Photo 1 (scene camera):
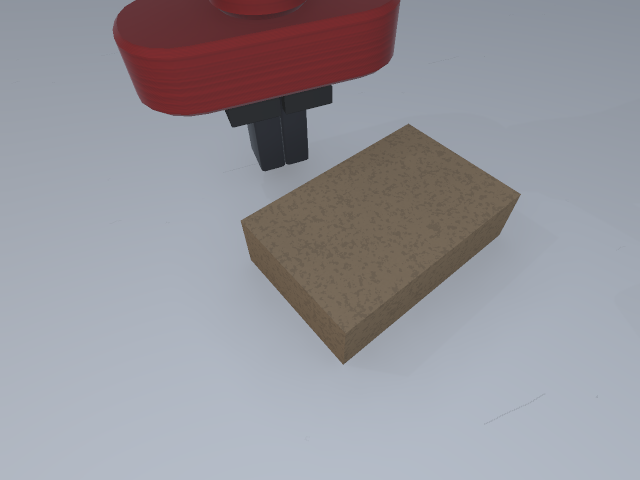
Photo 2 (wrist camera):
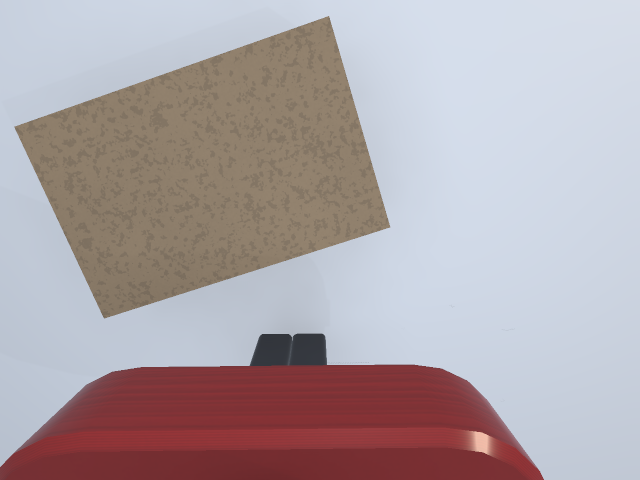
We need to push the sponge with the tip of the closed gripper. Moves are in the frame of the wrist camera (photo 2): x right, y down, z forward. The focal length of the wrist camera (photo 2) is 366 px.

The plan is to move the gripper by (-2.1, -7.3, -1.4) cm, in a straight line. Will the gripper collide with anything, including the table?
Yes

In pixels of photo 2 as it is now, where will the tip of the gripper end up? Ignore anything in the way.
(232, 173)
